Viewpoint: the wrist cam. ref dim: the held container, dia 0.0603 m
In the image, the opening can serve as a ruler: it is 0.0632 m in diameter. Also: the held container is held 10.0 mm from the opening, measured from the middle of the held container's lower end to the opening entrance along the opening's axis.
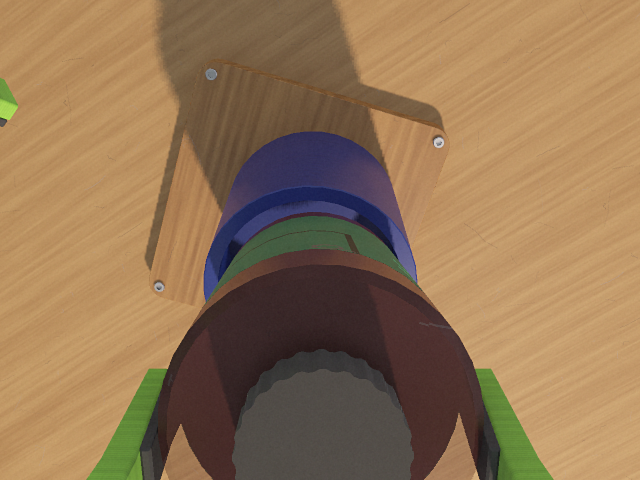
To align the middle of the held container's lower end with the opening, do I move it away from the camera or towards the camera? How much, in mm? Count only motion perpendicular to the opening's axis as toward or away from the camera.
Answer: towards, 0.4 mm
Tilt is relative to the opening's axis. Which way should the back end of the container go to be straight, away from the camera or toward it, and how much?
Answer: Away from the camera, 15 degrees.
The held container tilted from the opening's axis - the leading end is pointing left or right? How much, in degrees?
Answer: left, 1°
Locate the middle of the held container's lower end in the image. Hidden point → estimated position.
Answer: [314, 302]
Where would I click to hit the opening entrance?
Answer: [310, 288]
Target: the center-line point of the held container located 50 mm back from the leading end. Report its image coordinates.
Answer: [316, 341]
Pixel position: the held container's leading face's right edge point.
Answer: [399, 303]
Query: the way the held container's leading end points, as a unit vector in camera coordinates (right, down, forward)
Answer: [-0.02, -0.13, 0.99]
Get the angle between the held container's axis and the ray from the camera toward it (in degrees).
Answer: 12°
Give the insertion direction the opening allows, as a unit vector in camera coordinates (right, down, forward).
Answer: [0.00, -0.37, 0.93]
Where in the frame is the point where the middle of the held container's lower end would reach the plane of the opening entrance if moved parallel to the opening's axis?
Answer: [314, 289]
